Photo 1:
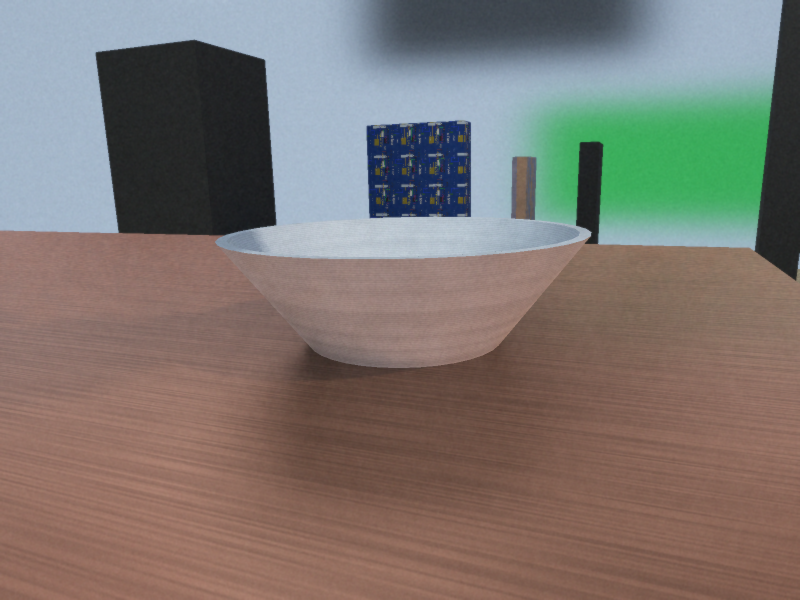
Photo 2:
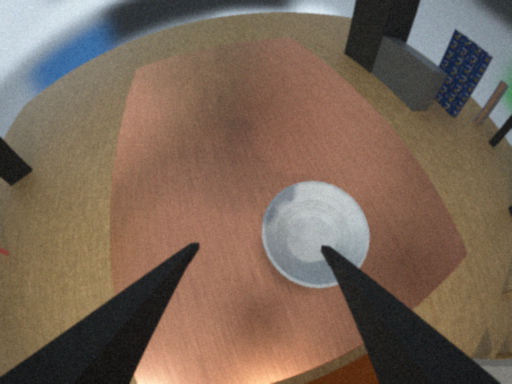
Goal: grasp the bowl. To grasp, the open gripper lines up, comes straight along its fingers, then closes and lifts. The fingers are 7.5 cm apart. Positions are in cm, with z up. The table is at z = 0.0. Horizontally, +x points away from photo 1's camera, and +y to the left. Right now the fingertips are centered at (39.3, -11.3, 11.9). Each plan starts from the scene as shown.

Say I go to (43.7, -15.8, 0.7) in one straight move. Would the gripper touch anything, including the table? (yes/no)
yes

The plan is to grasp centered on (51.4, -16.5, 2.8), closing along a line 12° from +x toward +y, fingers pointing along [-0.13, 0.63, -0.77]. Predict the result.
A finger hits the bowl on the way in.

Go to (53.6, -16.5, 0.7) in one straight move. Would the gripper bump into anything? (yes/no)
yes

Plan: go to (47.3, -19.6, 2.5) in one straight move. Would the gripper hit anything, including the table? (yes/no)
yes
